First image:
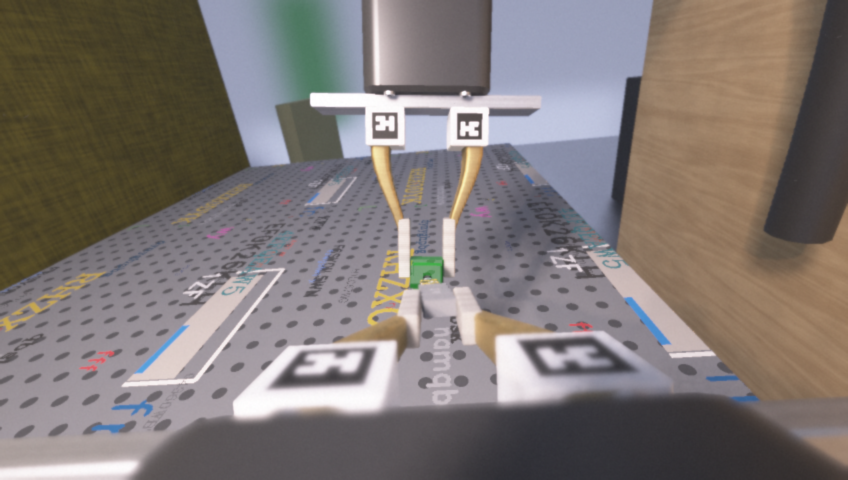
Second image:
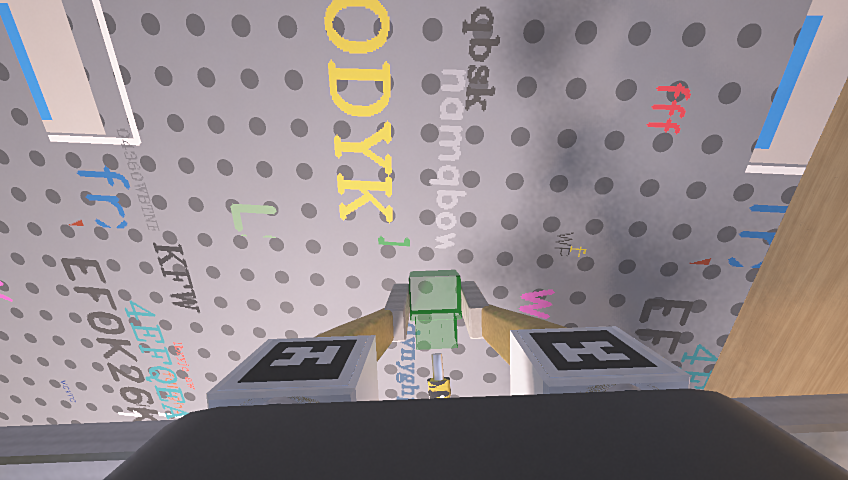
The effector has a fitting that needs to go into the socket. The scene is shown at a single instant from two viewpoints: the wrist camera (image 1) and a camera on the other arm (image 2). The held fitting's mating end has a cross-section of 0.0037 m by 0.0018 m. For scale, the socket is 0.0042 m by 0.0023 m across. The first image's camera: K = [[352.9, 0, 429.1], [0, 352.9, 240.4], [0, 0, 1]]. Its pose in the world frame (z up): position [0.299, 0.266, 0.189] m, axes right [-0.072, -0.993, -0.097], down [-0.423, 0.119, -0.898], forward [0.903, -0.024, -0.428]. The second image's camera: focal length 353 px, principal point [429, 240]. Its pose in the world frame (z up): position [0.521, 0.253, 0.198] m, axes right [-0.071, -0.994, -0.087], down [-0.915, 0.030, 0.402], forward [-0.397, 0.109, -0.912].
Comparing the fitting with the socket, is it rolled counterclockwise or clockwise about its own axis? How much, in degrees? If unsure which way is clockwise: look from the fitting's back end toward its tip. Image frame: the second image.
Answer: Can't tell exactly from this view: somewhere between 21.0° clockwise and 10.0° counterclockwise. A closer look or another angle would help.
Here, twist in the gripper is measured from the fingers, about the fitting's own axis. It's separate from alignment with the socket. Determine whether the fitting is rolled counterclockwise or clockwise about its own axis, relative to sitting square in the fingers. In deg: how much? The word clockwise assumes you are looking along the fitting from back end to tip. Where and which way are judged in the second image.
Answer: Unclear from this view: probably between 20.0° clockwise and 11.0° counterclockwise. I'd look again from closer, or from another side.
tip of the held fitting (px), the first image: [427, 279]
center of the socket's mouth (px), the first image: [427, 277]
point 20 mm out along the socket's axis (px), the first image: [428, 286]
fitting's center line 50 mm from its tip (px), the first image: [438, 304]
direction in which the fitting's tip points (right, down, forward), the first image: [-0.08, -0.05, 1.00]
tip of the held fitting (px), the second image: [436, 353]
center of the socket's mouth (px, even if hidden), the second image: [436, 342]
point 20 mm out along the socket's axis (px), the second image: [438, 400]
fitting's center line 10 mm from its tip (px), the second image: [438, 382]
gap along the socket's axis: 3.8 mm
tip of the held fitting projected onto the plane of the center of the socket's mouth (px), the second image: [436, 342]
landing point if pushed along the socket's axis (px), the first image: [427, 278]
